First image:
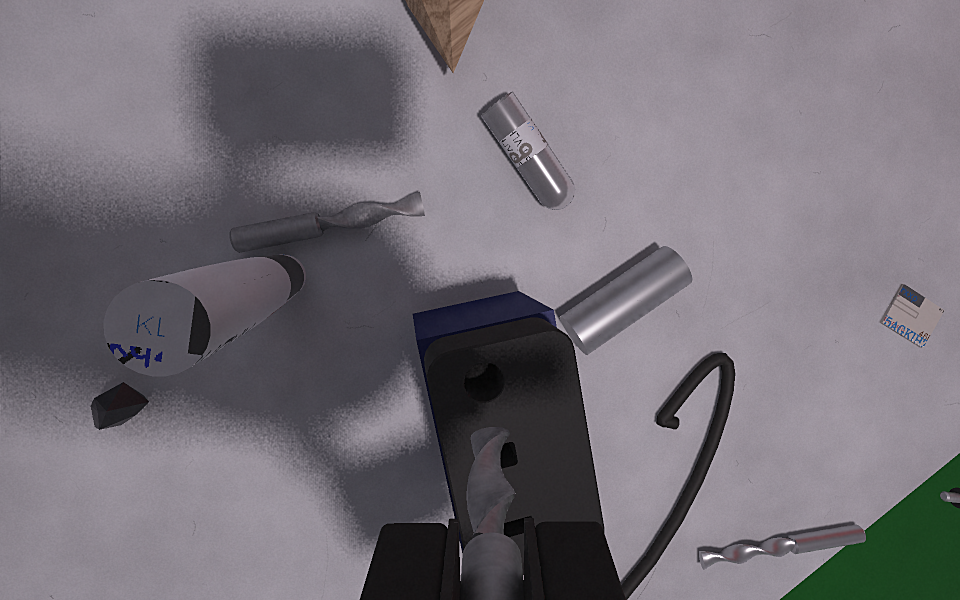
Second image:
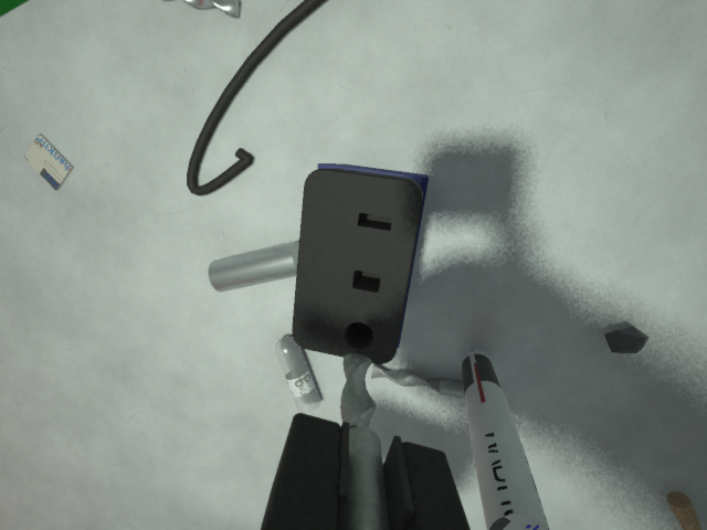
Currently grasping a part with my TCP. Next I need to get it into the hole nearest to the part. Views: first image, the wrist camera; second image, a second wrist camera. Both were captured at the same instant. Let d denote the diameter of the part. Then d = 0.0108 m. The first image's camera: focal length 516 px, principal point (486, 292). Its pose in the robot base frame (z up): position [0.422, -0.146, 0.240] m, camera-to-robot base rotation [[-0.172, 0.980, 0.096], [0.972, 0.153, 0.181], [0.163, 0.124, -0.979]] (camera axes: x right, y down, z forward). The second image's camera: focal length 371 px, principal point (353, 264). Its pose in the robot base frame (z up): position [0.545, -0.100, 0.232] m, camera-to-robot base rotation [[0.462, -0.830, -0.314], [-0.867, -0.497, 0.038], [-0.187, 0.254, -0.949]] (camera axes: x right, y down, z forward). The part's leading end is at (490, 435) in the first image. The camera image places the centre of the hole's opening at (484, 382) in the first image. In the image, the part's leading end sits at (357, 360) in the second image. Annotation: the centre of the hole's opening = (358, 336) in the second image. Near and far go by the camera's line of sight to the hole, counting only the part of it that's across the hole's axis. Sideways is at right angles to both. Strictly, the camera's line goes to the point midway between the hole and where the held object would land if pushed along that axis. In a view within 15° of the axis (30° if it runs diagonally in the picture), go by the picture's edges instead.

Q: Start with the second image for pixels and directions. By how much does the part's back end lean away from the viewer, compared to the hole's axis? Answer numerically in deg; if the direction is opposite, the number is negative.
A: -5.6

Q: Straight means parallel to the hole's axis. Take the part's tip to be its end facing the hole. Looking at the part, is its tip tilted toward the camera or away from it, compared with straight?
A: away

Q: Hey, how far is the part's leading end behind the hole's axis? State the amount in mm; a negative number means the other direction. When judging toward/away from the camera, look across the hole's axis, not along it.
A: -5.7

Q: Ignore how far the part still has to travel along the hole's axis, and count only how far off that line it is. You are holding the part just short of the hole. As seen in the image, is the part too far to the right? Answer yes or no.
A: Yes

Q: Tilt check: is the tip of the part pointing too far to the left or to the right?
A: left

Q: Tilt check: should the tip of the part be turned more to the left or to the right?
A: right

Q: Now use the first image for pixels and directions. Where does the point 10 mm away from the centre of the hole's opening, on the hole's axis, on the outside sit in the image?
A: (489, 392)

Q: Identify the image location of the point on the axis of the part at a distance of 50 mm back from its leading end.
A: (491, 575)

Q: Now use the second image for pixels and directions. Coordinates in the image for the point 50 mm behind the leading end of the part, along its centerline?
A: (359, 457)

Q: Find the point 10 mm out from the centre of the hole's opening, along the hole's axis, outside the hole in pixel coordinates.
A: (354, 346)

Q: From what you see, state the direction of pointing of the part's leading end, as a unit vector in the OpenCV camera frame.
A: [0.00, -0.22, 0.98]

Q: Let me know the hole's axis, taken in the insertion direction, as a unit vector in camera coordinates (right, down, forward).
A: [0.19, -0.25, 0.95]

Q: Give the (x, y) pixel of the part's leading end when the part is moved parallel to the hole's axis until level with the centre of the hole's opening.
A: (369, 327)

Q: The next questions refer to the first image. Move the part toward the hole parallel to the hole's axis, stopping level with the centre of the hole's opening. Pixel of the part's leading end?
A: (475, 399)

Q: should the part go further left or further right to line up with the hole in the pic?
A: further right

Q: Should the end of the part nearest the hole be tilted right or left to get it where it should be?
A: left
